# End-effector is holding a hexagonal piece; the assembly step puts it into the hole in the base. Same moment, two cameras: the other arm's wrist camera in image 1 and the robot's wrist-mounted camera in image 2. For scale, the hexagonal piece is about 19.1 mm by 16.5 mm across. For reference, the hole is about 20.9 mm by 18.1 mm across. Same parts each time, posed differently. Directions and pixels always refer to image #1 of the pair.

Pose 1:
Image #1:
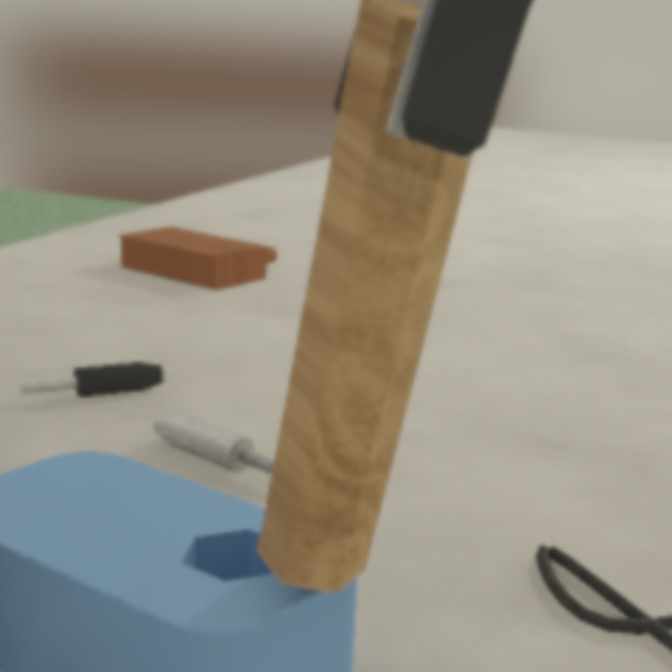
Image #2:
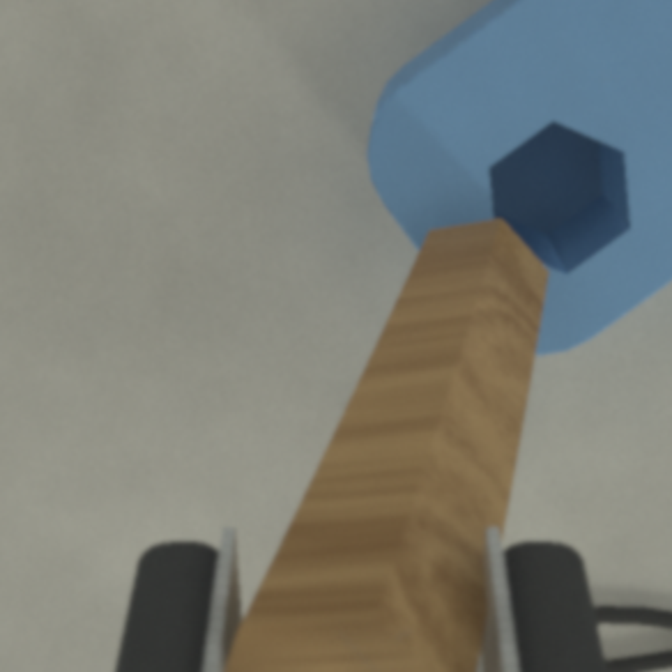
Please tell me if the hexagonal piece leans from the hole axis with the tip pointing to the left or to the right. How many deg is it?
left, 9°
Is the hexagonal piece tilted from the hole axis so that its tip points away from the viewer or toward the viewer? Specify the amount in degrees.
away, 7°
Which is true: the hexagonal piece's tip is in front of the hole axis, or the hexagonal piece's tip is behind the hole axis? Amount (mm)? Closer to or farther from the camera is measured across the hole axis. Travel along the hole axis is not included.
in front, 8.0 mm

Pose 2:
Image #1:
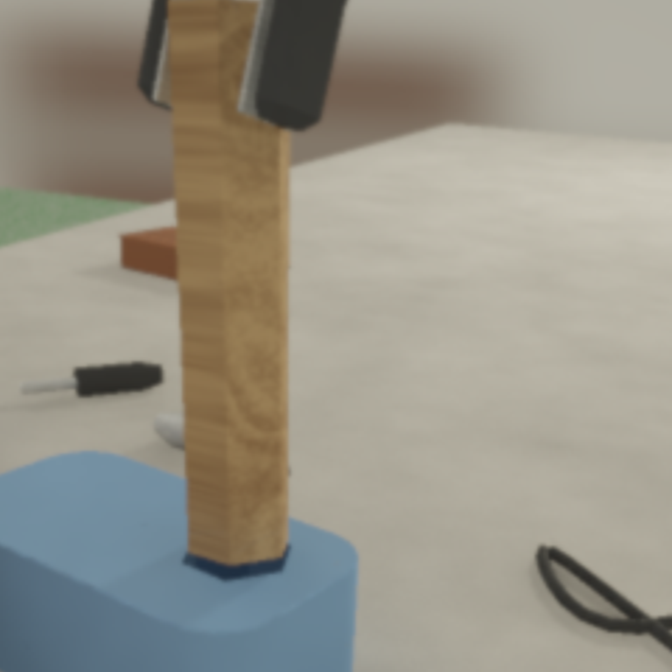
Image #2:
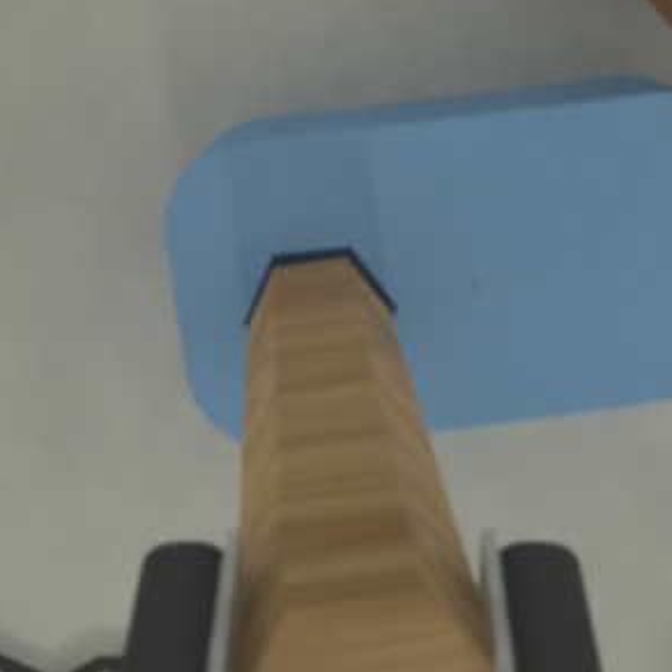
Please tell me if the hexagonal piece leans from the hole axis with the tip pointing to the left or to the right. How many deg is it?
right, 1°
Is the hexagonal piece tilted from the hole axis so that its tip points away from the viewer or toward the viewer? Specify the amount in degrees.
toward, 5°
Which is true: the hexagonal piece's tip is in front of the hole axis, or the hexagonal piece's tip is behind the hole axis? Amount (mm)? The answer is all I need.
behind, 0.2 mm

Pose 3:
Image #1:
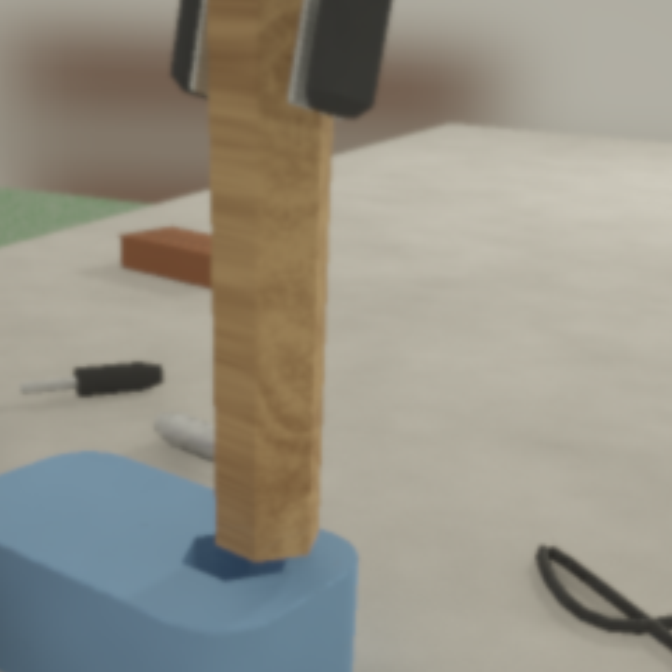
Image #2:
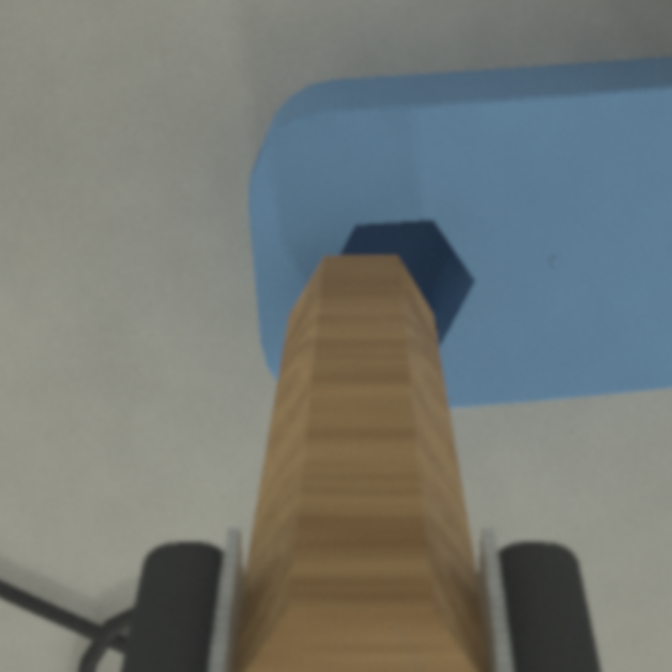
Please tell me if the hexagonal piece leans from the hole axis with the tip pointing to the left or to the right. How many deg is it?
0°
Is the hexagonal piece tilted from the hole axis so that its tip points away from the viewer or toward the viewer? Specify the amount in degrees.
0°
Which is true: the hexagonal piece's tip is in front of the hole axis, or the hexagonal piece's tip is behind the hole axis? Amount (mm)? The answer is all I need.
in front, 1.6 mm

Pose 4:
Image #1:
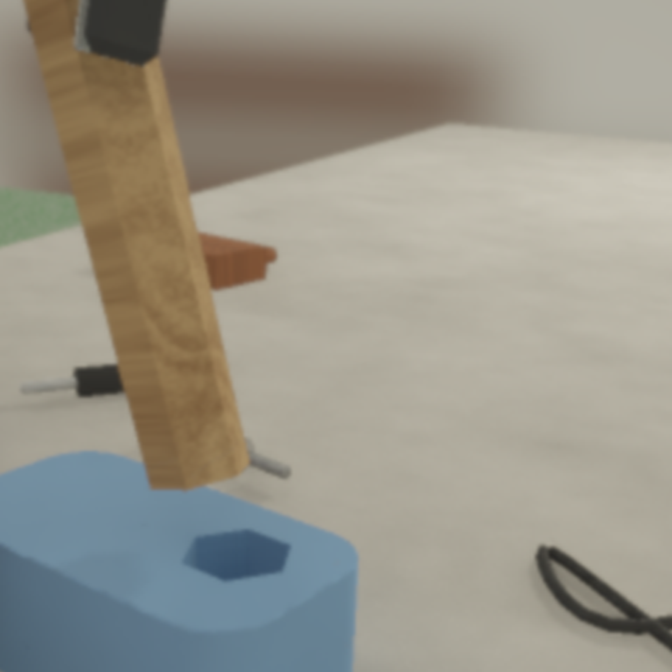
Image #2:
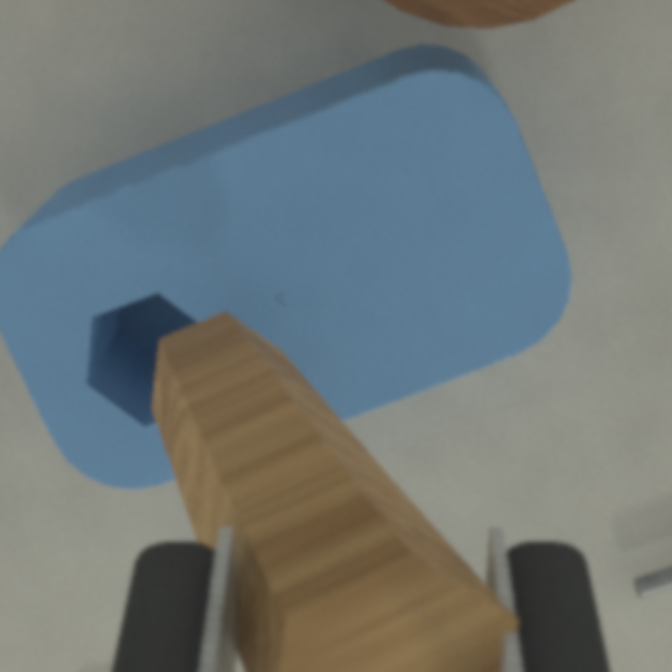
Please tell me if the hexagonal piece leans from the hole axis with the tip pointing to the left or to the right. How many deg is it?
right, 12°
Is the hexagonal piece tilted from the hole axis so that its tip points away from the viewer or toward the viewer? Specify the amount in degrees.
toward, 10°
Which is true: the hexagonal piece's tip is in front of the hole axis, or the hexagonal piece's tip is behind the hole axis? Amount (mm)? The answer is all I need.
behind, 9.0 mm
